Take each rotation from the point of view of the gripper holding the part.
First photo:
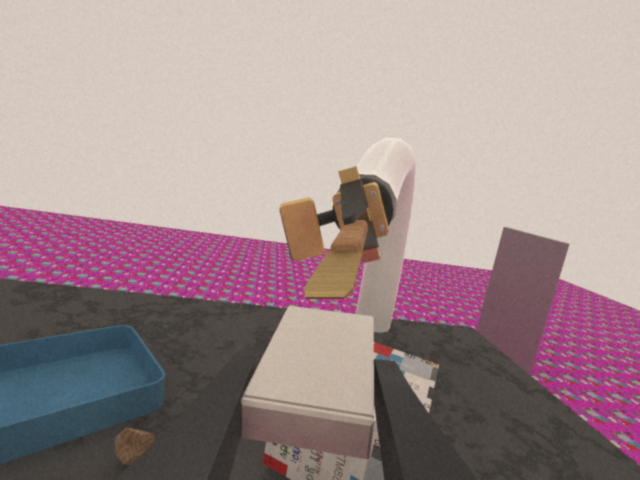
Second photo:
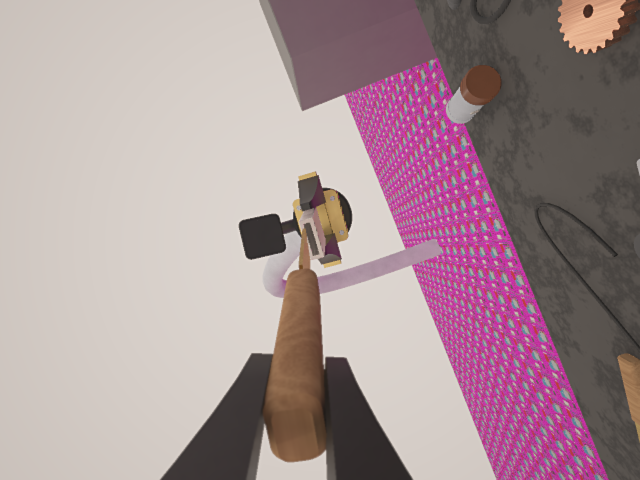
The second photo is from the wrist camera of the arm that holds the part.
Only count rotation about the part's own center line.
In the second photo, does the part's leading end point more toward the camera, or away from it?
Away

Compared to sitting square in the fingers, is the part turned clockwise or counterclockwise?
Counterclockwise

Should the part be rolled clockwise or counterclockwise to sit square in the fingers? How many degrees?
Clockwise, 12 degrees
